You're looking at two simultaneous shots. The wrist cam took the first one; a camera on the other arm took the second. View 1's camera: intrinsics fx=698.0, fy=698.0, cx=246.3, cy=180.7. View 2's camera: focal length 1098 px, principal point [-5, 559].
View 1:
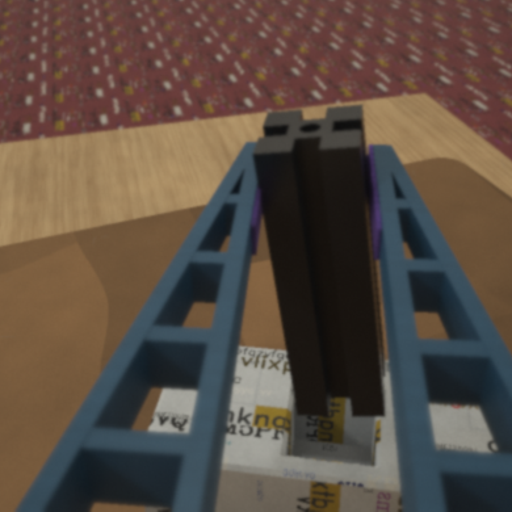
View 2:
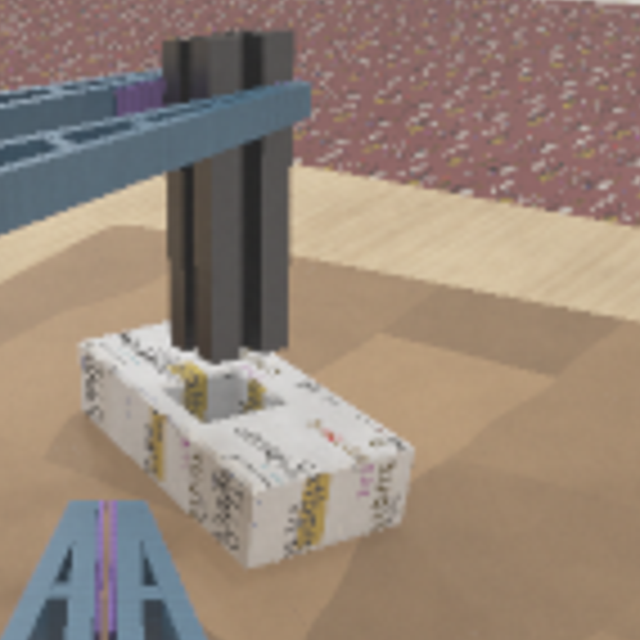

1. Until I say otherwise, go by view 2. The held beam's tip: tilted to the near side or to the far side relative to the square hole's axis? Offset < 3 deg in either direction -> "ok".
near side

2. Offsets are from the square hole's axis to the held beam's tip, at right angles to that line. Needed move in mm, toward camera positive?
-2 mm

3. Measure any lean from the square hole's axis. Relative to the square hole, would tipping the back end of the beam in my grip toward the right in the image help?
Yes

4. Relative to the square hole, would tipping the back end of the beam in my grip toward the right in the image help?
Yes

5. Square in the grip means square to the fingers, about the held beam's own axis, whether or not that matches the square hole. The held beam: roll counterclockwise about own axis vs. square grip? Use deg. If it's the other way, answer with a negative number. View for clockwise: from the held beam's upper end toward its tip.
-4.1

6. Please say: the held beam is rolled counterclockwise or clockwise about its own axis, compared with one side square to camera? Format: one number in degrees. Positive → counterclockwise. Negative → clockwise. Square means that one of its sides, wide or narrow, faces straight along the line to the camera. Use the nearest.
31.3

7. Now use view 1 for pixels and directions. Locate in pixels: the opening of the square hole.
[332, 422]

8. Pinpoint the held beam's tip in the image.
[342, 384]

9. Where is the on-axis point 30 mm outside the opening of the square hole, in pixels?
[337, 330]

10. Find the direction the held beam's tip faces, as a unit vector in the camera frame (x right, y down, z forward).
[0.16, 0.88, 0.45]

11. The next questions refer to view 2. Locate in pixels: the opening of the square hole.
[220, 393]

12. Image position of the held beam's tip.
[227, 346]

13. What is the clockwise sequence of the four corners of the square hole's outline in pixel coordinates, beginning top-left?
[161, 385], [234, 368], [282, 402], [205, 421]

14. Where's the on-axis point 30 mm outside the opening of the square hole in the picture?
[228, 277]

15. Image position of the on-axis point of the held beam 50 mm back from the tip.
[226, 124]

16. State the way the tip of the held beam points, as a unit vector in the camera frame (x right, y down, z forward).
[0.10, 0.88, 0.46]

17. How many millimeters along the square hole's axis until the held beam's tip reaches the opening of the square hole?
13 mm

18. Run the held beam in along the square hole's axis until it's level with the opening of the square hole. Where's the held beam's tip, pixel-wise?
[224, 397]

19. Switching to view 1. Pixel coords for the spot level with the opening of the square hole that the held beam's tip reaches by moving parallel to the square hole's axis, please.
[340, 423]

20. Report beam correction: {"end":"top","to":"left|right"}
{"end":"top","to":"right"}

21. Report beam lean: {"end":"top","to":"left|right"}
{"end":"top","to":"left"}
